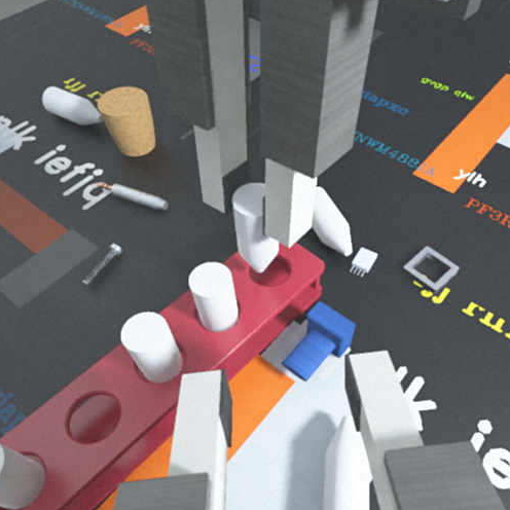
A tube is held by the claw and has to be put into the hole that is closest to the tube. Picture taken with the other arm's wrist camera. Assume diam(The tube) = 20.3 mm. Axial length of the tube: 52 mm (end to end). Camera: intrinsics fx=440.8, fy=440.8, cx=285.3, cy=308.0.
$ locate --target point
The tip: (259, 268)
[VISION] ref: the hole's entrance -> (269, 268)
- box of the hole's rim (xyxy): [248, 251, 290, 285]
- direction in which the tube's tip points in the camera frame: [-0.02, 0.51, 0.86]
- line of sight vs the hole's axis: 38 deg
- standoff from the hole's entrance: 8 mm
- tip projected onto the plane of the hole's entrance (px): (260, 277)
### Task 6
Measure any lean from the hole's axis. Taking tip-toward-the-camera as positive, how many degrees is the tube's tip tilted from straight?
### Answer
-2 degrees
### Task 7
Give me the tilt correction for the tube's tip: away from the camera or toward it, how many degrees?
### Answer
Toward the camera, 2°
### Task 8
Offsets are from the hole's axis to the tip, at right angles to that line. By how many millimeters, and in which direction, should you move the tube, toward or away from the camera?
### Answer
6 mm away from the camera
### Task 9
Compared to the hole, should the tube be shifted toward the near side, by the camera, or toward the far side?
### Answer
Toward the far side, 6 mm.
